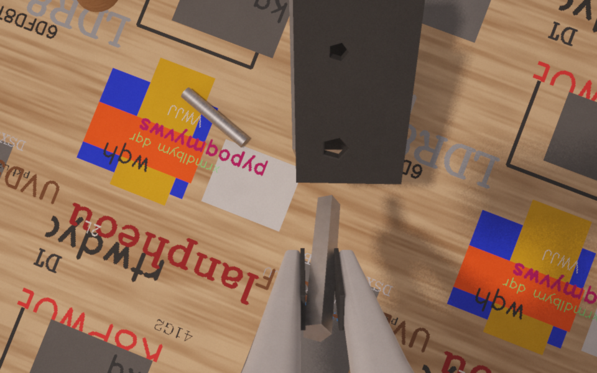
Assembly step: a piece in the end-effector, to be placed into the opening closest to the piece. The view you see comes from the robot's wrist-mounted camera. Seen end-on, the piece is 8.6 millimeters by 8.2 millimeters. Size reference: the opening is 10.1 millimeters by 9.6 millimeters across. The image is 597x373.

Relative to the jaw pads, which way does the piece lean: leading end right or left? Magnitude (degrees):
right, 6 degrees
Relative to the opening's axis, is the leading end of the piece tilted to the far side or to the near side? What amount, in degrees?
0 degrees
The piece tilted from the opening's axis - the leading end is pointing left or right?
right
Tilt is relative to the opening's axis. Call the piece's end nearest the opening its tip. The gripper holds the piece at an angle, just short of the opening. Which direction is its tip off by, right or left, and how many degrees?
Right, 3 degrees
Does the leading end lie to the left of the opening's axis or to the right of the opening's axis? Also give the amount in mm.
left, 2.8 mm
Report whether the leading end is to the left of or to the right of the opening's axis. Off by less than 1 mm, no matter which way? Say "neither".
left
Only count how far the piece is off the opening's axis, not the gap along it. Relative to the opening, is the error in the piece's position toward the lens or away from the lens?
Away from the lens
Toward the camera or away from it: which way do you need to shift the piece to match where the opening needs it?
Toward
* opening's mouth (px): x=335, y=149
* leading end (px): x=327, y=203
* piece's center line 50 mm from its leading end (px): x=317, y=315
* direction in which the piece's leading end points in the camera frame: [0.10, -0.64, 0.76]
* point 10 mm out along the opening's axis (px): x=335, y=164
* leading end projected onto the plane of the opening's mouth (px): x=327, y=153
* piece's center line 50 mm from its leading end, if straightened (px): x=327, y=315
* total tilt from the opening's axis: 3 degrees
